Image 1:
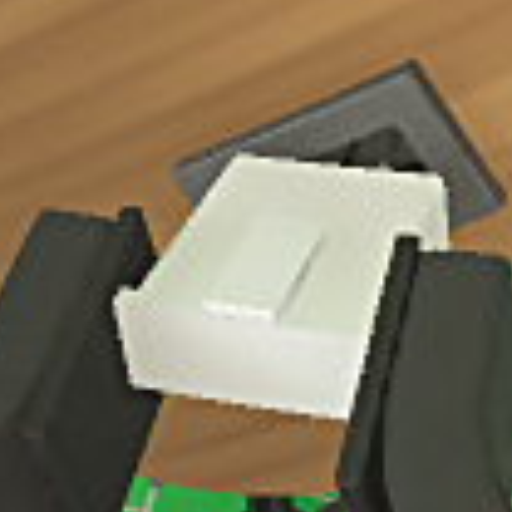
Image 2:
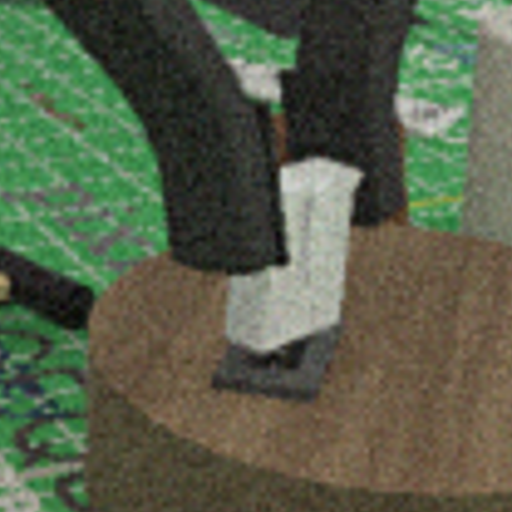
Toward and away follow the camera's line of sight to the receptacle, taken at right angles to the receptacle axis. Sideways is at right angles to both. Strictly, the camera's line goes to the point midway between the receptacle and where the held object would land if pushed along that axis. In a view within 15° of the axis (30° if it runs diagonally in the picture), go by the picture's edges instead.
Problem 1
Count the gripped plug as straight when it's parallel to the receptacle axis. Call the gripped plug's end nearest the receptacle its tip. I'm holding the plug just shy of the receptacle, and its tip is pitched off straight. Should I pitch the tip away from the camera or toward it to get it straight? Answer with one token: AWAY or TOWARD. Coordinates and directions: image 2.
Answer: AWAY
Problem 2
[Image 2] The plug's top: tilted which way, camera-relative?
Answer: Away from the camera.
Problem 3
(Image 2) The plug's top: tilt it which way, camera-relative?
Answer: Toward the camera.
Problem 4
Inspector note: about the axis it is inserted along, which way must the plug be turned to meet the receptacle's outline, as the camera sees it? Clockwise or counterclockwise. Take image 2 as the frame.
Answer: counterclockwise
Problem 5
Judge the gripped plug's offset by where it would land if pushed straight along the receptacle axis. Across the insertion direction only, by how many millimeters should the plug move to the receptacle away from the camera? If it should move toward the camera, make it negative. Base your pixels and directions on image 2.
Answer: +3 mm
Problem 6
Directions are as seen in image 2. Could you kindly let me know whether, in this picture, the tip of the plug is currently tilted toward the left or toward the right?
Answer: The tip is tilted toward the left.
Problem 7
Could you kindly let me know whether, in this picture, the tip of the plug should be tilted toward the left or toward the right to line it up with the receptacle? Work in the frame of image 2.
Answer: The tip should be tilted toward the right.
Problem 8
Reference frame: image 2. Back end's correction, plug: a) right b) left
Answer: b
